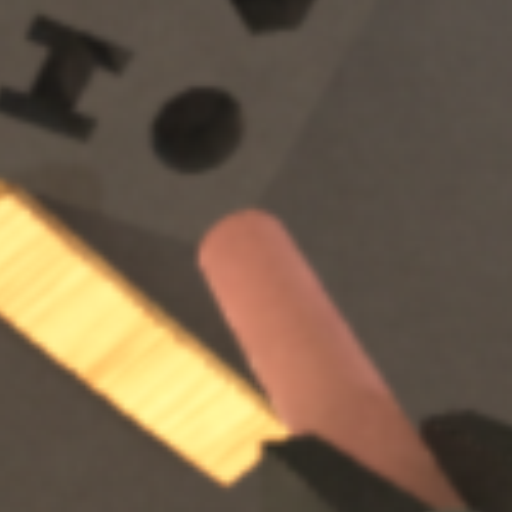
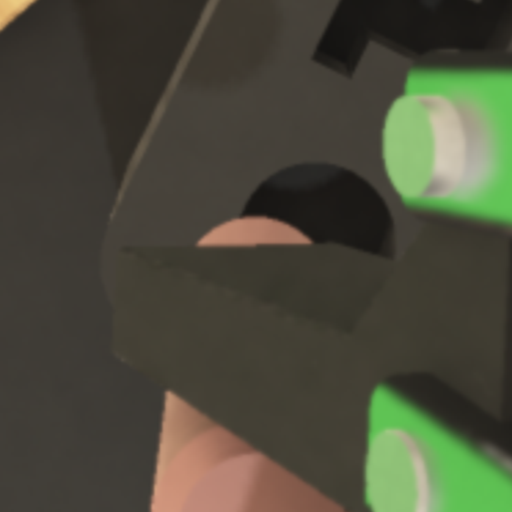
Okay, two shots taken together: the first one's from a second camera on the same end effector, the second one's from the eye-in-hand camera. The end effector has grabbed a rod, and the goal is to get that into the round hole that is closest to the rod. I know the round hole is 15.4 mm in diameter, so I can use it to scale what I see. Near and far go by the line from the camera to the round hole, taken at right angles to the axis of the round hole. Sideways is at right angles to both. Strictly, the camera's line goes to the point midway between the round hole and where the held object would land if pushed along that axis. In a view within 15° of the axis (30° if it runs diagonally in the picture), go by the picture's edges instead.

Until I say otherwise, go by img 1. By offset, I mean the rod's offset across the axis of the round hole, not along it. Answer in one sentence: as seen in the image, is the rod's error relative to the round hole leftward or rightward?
Its error is leftward.

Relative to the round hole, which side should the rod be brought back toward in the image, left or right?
Right

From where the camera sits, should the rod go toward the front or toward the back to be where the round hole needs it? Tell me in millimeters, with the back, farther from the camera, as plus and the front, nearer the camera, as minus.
-5 mm

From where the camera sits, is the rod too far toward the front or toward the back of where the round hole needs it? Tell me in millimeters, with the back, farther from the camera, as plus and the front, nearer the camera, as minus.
+5 mm

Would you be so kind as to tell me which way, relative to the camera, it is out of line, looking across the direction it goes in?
Away from the camera
